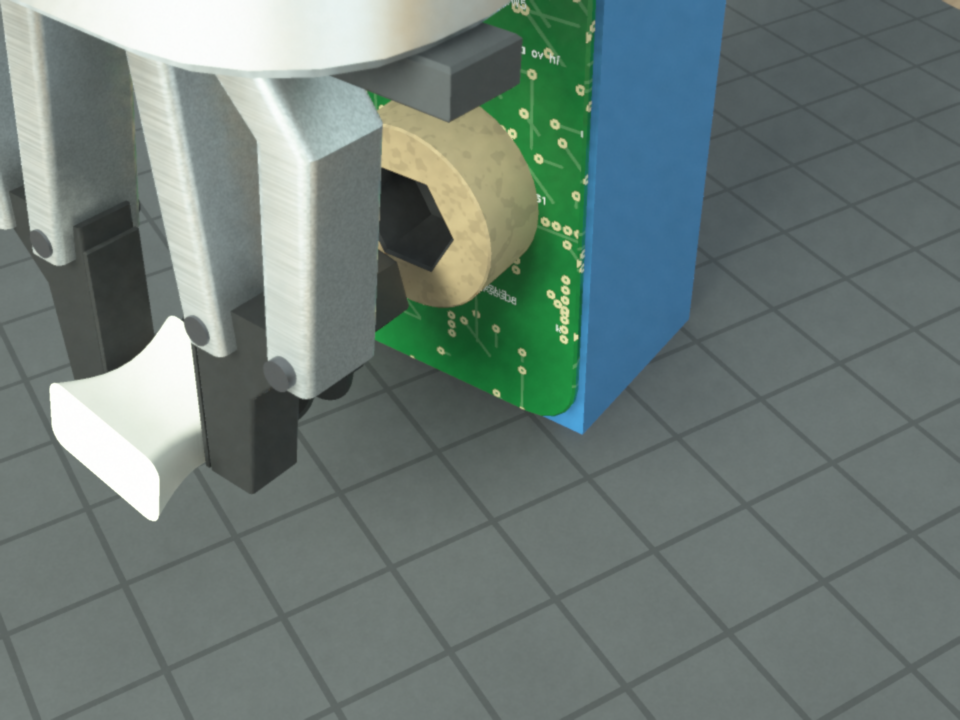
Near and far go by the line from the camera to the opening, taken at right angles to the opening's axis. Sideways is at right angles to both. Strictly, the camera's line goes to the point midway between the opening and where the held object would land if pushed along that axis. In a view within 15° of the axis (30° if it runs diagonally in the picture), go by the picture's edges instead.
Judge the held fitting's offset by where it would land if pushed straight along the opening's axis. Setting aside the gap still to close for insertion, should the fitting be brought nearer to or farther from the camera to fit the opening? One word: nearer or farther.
nearer
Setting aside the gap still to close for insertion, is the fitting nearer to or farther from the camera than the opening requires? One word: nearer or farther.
farther
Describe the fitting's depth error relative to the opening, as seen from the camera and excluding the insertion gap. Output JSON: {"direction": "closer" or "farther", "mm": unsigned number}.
{"direction": "farther", "mm": 5.4}
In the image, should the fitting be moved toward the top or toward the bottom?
Top
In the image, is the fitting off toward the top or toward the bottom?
Bottom
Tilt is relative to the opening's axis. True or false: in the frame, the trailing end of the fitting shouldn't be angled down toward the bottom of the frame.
False
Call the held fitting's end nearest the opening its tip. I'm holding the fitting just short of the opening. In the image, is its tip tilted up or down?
Down
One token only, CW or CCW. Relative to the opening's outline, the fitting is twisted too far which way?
CW
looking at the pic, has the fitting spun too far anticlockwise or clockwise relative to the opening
clockwise
